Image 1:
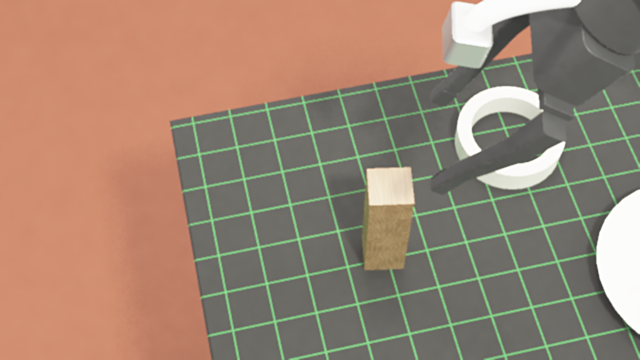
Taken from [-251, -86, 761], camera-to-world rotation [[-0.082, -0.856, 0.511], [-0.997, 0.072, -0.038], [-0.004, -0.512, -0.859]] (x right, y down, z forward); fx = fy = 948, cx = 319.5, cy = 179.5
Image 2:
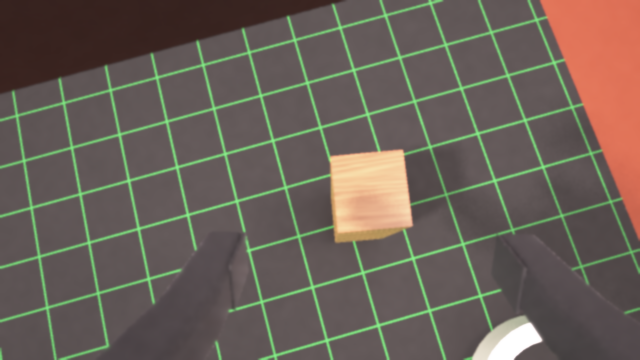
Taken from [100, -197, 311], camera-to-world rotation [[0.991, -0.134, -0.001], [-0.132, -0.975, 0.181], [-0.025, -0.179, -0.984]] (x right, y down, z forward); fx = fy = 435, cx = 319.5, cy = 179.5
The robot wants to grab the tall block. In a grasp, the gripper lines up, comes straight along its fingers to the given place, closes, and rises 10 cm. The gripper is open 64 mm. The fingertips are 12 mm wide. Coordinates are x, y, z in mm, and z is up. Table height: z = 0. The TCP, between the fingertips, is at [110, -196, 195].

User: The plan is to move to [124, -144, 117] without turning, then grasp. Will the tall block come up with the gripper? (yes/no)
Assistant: no
